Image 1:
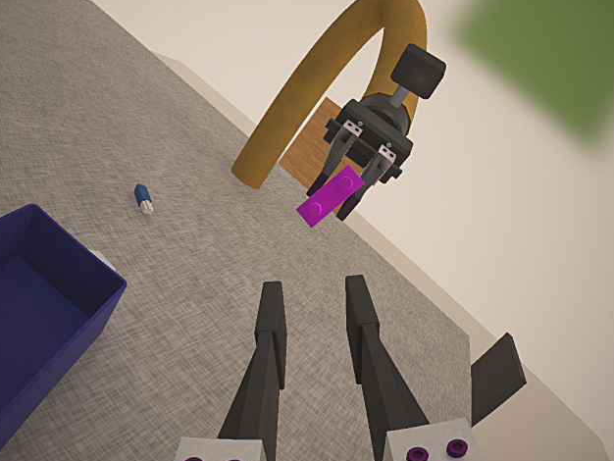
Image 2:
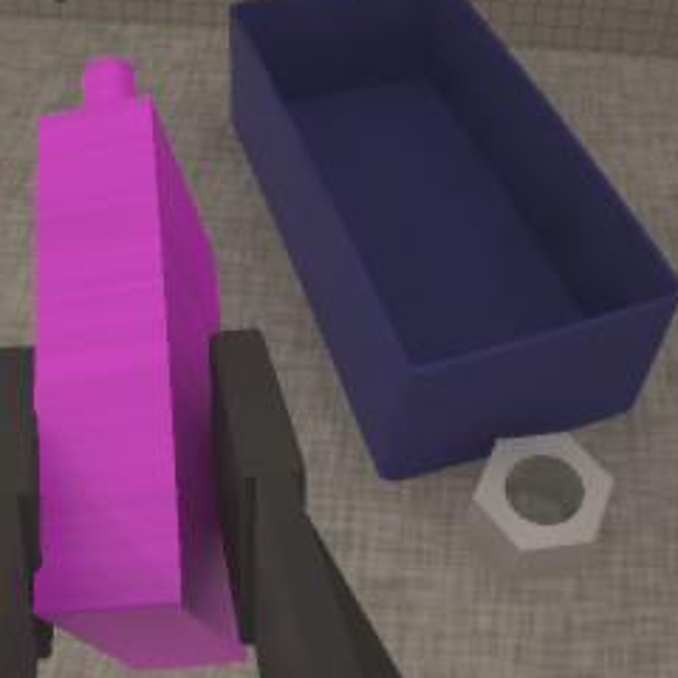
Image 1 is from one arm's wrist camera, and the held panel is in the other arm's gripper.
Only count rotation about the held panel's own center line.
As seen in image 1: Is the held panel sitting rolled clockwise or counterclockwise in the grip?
Clockwise

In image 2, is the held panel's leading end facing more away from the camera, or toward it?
Away
